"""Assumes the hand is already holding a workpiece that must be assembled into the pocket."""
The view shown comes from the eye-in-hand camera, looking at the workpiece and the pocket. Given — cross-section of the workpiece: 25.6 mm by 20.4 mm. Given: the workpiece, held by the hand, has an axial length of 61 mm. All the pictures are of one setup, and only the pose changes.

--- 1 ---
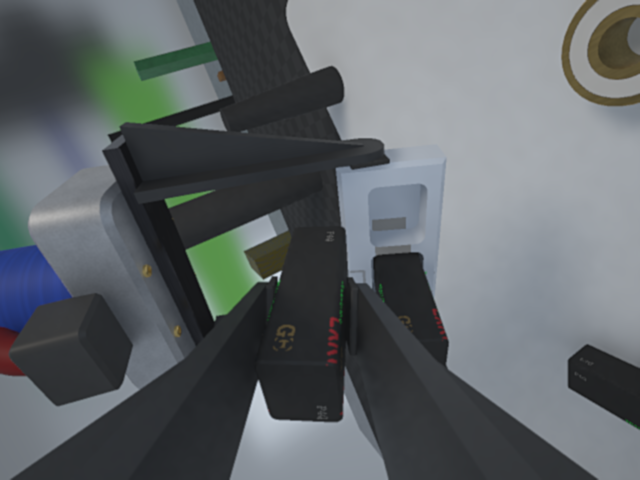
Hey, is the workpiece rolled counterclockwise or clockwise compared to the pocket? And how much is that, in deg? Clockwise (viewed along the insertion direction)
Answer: 1.7 deg clockwise
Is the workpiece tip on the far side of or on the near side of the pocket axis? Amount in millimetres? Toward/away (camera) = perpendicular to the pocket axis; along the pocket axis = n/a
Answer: 3.5 mm to the far side
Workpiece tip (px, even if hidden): (321, 252)
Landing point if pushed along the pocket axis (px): (322, 233)
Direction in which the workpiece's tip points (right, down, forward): [0.09, -0.55, 0.83]

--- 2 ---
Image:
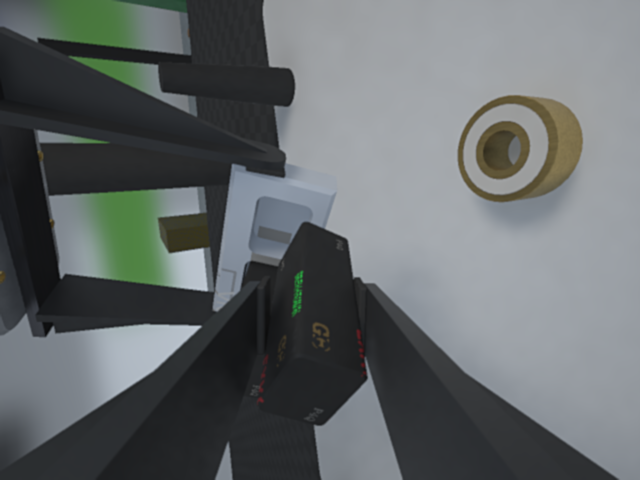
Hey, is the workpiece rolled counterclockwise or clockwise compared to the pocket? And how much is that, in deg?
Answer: 12.3 deg clockwise
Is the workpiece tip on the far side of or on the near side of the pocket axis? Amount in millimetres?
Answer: 0.7 mm to the far side
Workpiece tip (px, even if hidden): (312, 253)
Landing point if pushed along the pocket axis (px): (313, 237)
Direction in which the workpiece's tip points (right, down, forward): [-0.01, -0.55, 0.84]

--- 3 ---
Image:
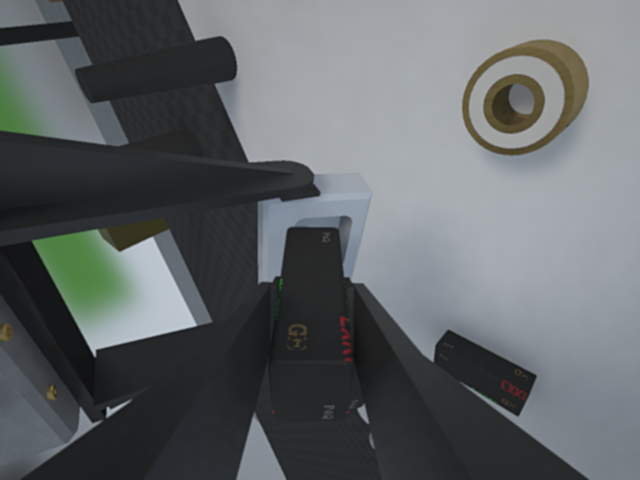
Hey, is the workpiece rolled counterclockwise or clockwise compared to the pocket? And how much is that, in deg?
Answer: 4.1 deg counterclockwise
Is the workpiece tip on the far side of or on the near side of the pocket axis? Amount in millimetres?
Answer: 1.3 mm to the near side
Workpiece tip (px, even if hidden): (312, 253)
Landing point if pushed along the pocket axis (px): (310, 247)
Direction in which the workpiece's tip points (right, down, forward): [-0.01, -0.55, 0.84]

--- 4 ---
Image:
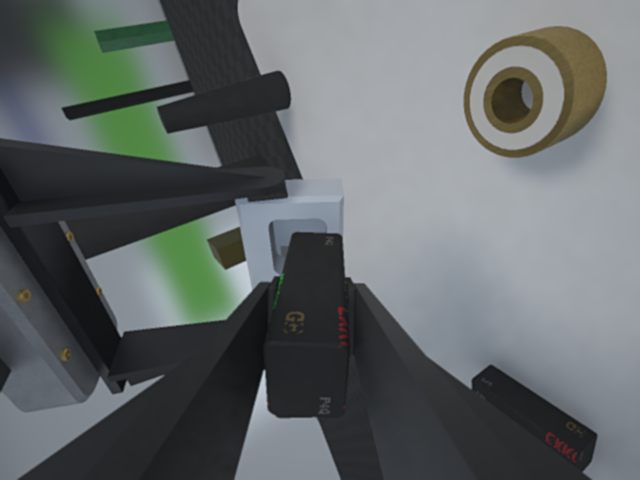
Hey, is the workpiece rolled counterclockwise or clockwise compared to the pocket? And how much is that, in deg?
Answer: 2.8 deg clockwise
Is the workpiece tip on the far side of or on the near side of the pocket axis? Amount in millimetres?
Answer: 0.4 mm to the far side
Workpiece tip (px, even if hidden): (316, 260)
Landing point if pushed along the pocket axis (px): (316, 249)
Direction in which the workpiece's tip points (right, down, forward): [0.03, -0.44, 0.90]
